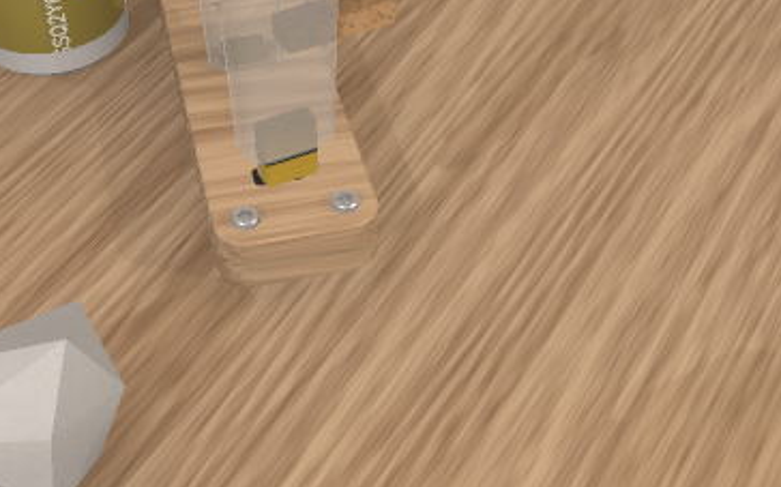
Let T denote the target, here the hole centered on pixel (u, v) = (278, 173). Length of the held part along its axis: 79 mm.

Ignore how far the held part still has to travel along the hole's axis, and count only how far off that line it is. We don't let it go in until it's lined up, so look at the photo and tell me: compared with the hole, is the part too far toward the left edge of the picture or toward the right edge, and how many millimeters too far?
Toward the right edge, 1.5 mm

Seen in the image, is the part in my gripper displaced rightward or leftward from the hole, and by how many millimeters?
Rightward, 1.5 mm

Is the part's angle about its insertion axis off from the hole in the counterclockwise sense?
Yes.

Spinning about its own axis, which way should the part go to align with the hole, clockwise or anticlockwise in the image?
It should go clockwise.

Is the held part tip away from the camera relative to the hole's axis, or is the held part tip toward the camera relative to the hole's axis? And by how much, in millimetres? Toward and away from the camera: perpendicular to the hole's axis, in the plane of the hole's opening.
Toward, 28.3 mm

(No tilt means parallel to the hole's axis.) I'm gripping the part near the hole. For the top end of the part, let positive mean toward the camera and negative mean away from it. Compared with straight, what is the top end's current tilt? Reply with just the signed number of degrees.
-3

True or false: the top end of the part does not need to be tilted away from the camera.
True

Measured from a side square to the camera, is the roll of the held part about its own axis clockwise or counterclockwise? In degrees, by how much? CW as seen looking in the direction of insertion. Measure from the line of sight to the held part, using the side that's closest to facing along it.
Counterclockwise, 22 deg

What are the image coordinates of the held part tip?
[288, 172]

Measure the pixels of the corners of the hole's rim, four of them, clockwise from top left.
[250, 168], [300, 160], [306, 178], [255, 186]

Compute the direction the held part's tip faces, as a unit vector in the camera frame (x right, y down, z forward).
[0.09, 0.70, 0.71]

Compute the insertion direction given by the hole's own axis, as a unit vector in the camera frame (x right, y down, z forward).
[0.08, 0.66, 0.75]

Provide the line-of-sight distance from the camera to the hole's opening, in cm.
21.3 cm

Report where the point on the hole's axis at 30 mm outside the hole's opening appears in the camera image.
[270, 23]

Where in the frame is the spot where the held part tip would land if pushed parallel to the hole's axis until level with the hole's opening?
[293, 293]
